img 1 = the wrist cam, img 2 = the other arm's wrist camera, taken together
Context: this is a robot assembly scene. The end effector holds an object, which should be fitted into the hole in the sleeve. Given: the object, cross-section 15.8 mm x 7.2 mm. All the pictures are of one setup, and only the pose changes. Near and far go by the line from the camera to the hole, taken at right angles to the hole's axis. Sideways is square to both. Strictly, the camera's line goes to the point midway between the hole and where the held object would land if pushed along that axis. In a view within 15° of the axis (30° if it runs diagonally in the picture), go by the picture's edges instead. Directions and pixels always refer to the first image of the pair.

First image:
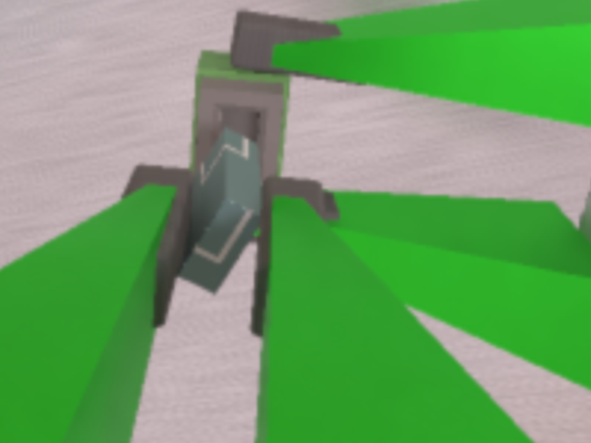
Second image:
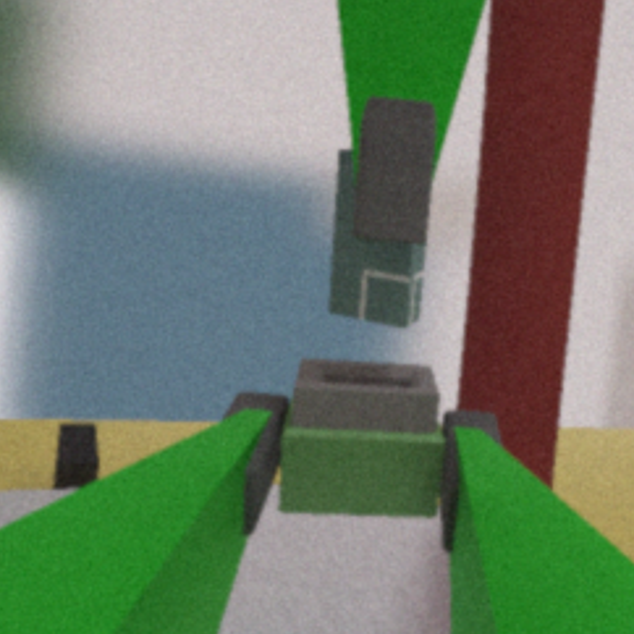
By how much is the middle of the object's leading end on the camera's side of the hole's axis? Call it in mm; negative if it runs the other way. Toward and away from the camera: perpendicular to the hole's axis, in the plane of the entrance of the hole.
+0.5
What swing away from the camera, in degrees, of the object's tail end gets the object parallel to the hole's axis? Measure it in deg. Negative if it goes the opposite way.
0
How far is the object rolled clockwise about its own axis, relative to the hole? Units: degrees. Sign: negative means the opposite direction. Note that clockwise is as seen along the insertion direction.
+26
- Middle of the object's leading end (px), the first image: [221, 168]

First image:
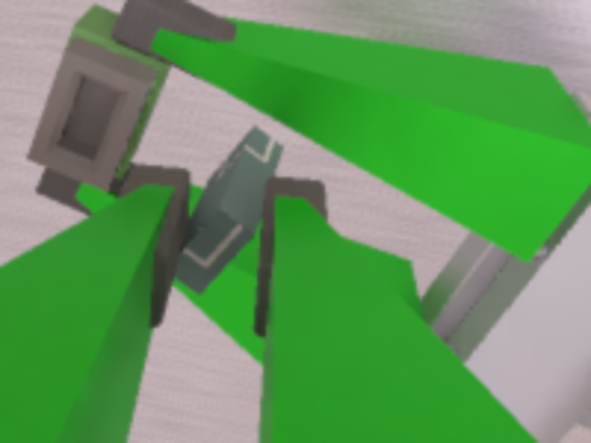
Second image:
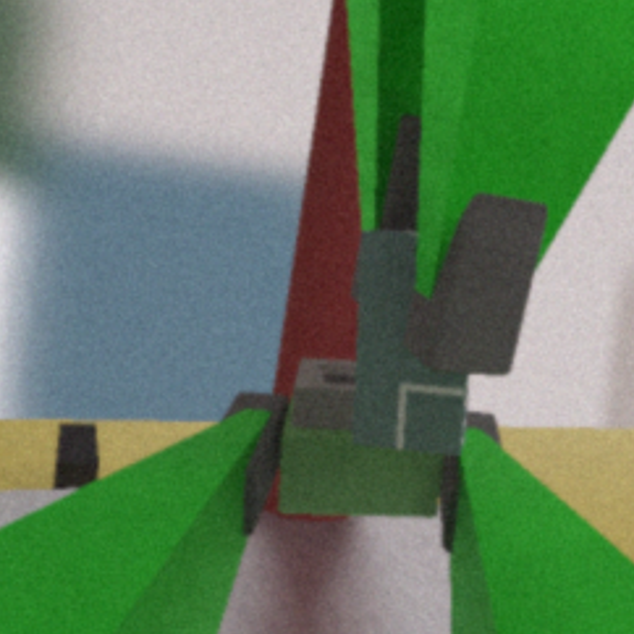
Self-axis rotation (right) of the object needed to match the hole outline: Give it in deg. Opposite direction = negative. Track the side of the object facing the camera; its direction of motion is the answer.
-14
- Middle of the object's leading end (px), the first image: [245, 163]

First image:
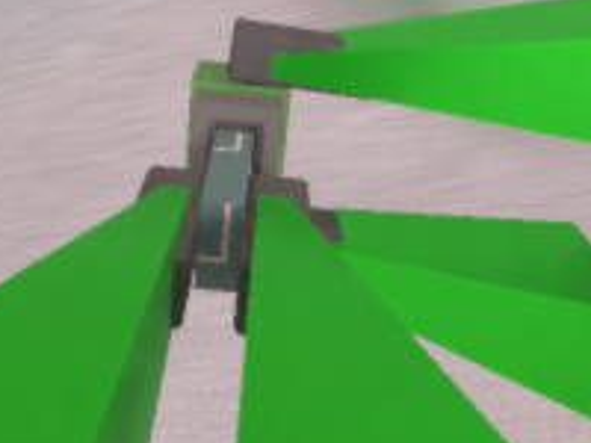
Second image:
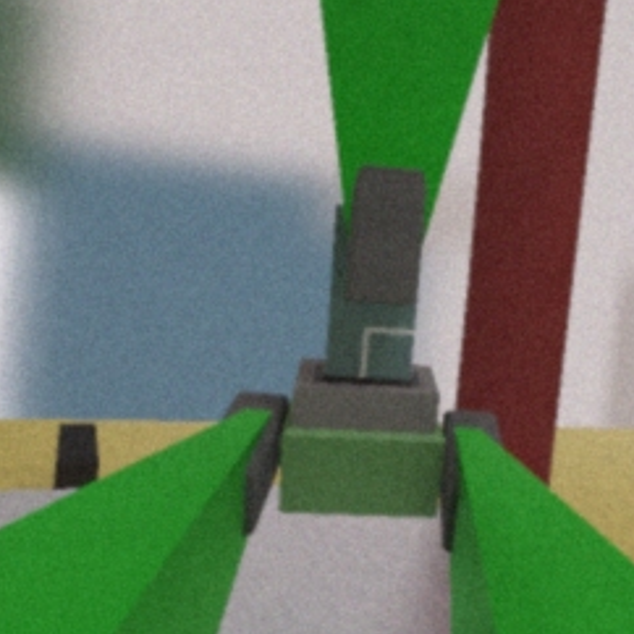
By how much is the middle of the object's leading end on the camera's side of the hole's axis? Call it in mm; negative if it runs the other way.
0.0
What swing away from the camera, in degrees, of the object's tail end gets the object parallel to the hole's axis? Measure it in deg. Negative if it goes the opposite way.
0
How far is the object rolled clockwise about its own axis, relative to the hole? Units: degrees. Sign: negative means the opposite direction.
0
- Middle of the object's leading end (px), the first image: [232, 169]

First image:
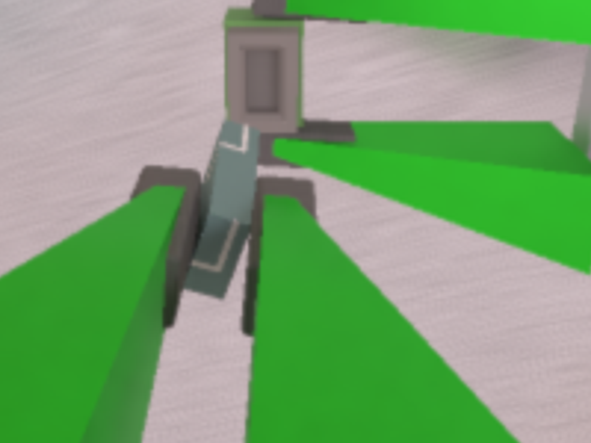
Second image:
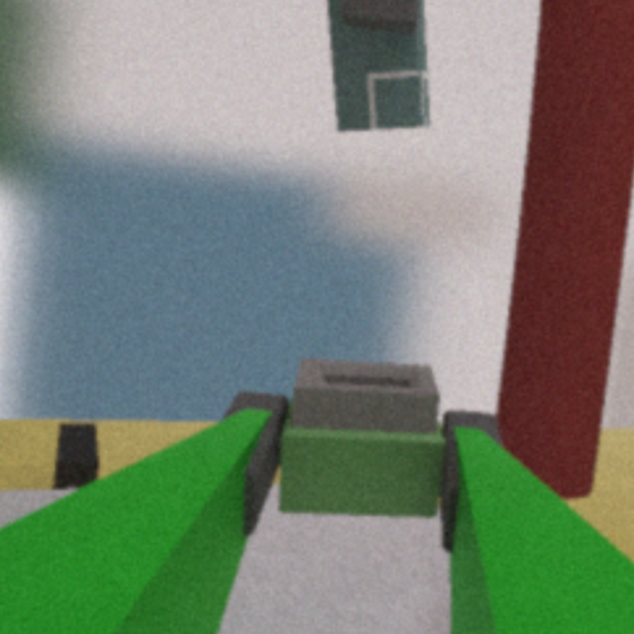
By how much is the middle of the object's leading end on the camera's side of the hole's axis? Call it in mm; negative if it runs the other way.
-0.9
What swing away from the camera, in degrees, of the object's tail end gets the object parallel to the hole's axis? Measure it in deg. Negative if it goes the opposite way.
-8
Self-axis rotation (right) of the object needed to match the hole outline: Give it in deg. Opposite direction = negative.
-19
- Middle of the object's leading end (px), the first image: [229, 157]

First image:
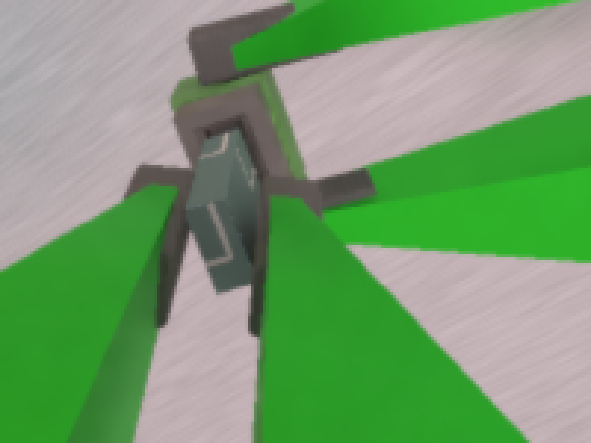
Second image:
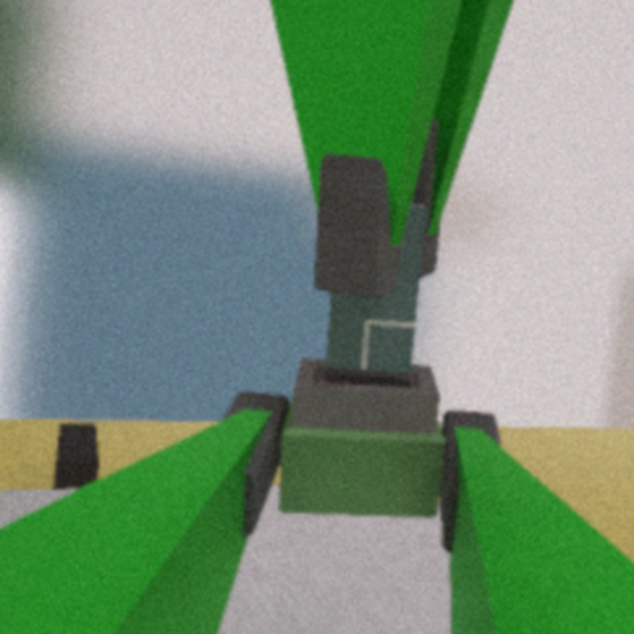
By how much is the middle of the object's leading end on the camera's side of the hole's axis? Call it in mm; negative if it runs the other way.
0.0
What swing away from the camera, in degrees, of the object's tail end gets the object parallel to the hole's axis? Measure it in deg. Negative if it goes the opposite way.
0
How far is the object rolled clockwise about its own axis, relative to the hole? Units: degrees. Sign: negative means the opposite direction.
0
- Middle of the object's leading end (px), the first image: [235, 169]

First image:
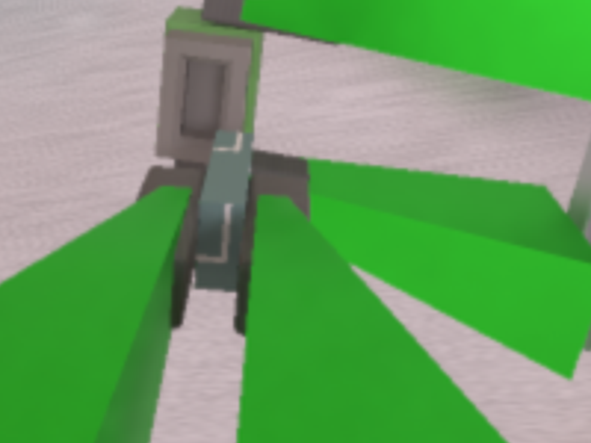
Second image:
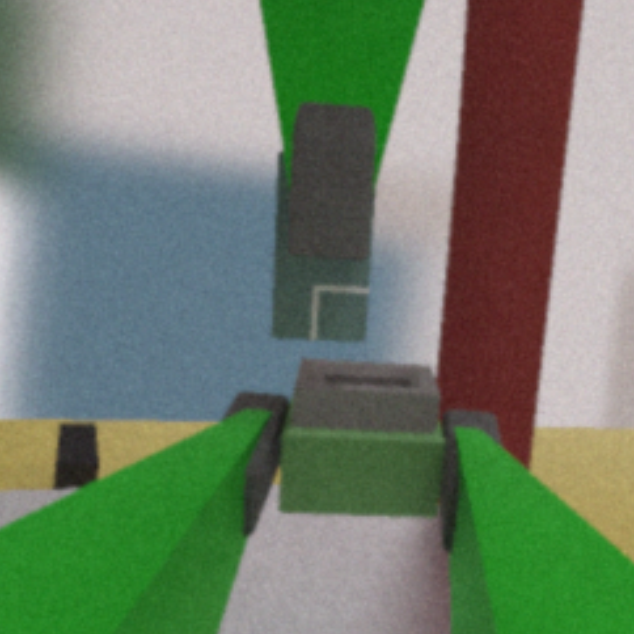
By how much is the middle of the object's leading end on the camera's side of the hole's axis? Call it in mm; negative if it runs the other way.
-6.9
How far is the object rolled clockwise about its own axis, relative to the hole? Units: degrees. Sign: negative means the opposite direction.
-1
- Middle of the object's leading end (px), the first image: [232, 169]
